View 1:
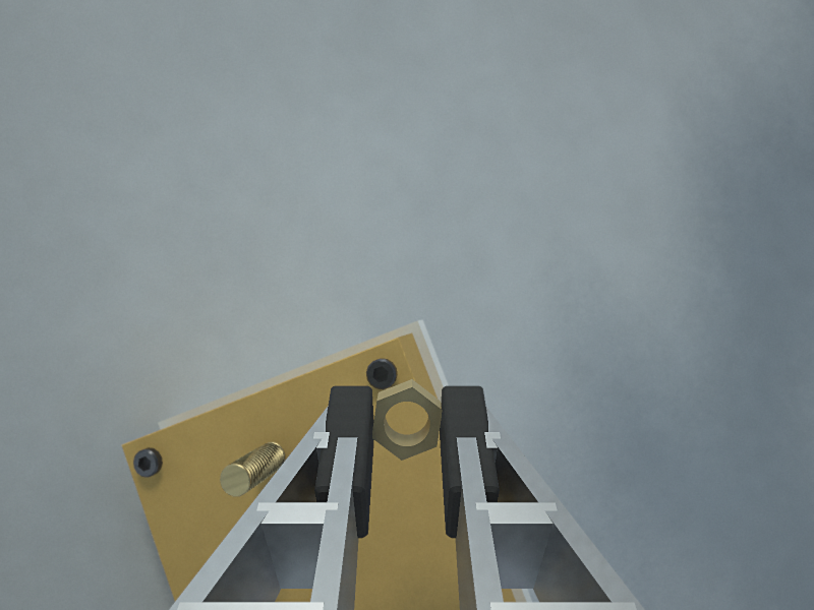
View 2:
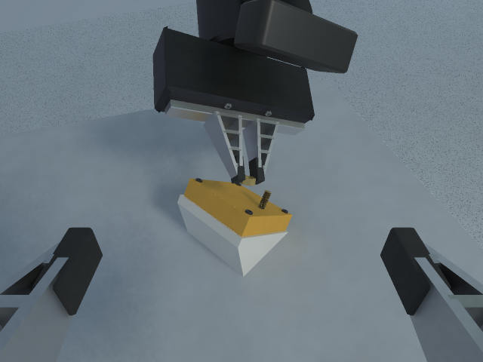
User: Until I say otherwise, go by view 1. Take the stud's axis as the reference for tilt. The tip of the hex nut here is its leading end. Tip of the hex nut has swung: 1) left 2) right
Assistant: 1
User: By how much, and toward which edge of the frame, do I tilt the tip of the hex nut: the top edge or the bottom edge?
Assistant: 5° toward the bottom edge
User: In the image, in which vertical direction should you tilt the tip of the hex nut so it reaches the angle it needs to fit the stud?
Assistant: Down
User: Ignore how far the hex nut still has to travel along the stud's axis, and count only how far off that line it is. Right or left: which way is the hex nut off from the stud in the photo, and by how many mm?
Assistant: Right, 32 mm
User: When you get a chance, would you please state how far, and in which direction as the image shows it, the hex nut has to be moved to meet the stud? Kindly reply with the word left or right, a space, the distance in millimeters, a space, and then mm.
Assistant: left 32 mm
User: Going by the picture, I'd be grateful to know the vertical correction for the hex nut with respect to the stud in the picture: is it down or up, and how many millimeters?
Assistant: Down, 14 mm
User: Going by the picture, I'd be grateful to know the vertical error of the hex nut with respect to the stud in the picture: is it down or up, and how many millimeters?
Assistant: Up, 14 mm
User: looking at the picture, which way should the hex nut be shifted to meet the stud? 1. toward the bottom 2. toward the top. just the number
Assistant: 1
